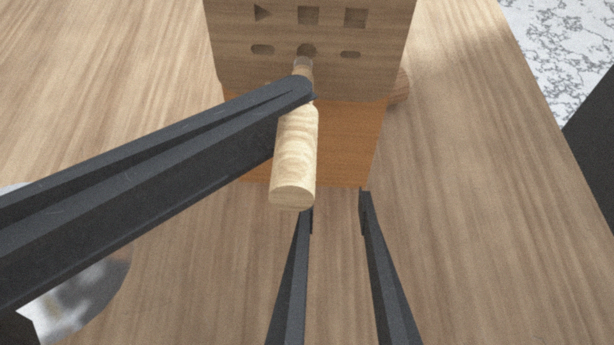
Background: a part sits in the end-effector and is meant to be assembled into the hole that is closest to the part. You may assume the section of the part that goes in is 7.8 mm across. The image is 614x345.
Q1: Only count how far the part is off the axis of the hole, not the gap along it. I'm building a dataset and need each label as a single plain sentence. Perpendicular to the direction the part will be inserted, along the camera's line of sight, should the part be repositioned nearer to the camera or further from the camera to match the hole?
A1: It should be repositioned further from the camera.
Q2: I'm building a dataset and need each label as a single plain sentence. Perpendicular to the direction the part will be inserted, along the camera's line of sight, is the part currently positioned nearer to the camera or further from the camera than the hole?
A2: It is positioned nearer to the camera.
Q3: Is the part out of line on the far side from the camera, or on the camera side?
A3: On the camera side, 1.2 mm.
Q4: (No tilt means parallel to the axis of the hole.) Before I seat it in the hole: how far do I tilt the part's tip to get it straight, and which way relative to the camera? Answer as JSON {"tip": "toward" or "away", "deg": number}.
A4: {"tip": "toward", "deg": 3}
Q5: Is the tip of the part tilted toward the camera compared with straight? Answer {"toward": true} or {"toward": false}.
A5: {"toward": false}
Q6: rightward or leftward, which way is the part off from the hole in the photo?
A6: leftward
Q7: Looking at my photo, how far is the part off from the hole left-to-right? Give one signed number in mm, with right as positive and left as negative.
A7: -1.1 mm
